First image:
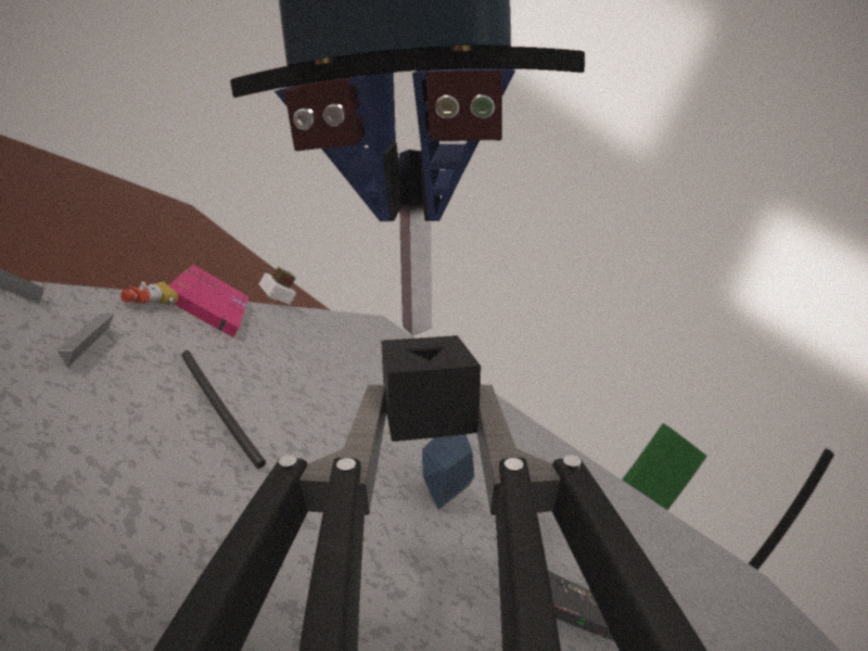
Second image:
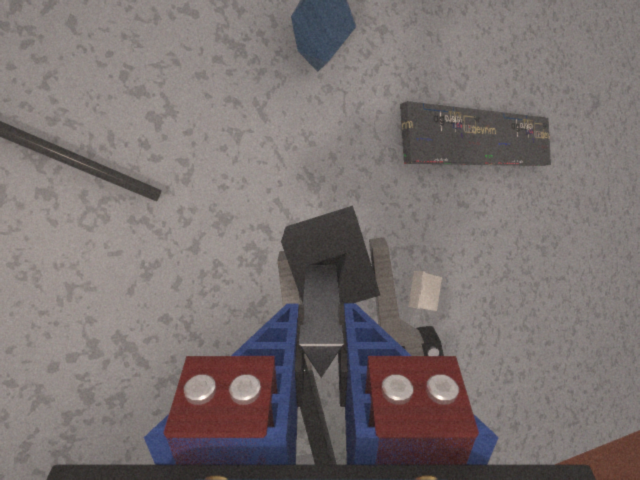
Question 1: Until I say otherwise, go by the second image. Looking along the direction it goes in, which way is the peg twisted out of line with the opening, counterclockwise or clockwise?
It's twisted 18° clockwise out of line.

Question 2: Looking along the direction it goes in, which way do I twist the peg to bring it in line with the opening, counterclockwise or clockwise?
Twist it 18° counterclockwise.

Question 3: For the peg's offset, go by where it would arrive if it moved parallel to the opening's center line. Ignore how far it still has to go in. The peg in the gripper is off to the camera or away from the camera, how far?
To the camera, 1.0 mm.

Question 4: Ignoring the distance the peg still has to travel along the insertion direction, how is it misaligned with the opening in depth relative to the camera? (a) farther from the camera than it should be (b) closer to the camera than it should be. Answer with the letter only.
b

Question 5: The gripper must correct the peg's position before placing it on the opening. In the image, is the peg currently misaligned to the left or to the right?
To the left
